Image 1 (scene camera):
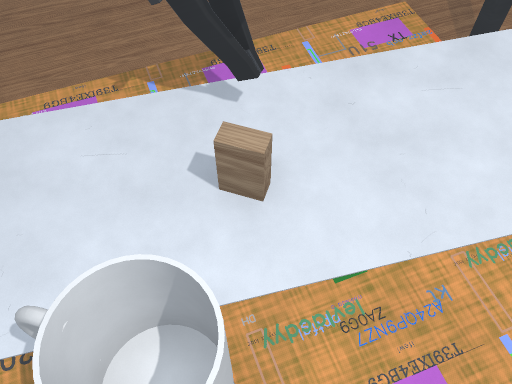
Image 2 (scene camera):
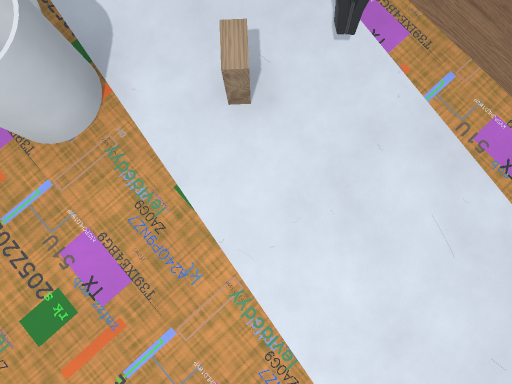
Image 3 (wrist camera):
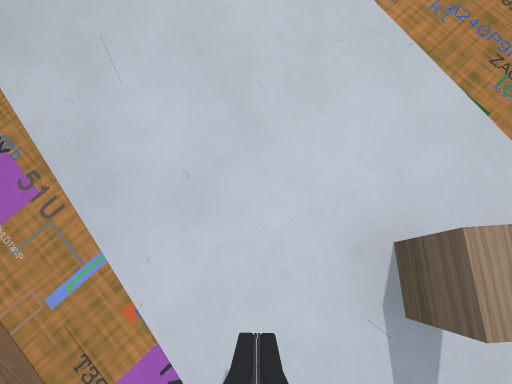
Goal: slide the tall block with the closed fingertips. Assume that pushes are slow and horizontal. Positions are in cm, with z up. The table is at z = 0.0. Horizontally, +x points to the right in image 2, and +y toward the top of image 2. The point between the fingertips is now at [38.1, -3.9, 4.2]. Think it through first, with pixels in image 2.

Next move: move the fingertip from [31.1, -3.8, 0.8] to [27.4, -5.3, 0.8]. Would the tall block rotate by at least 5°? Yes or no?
Center of mass: [236, 66]
Path: [259, 49] to [219, 64]
Looking along the push, its line passes 2.1 cm right of the center of mass.
Pushing on the right turns it counterclockwise.
Answer: Yes
